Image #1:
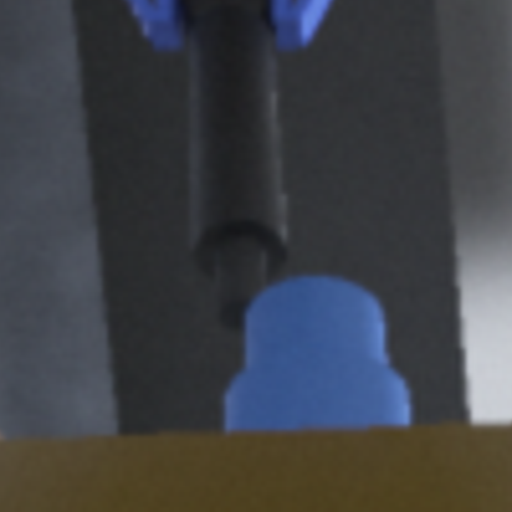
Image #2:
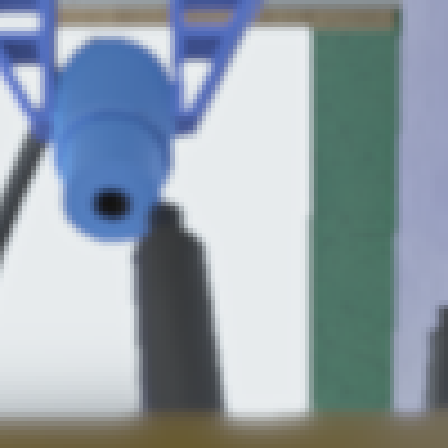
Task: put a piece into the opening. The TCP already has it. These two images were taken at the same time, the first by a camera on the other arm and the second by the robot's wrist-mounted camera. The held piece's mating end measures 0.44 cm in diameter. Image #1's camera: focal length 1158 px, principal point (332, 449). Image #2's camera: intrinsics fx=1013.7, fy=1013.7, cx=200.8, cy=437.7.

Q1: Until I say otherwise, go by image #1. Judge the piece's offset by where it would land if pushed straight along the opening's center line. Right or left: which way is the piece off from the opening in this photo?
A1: It's off to the left.
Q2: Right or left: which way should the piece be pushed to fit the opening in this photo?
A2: It should be pushed to the right.
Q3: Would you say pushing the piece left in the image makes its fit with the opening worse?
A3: Yes
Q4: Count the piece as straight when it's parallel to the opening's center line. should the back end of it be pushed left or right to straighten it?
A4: right
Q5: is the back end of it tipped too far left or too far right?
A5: left
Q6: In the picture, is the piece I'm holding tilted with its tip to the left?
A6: No
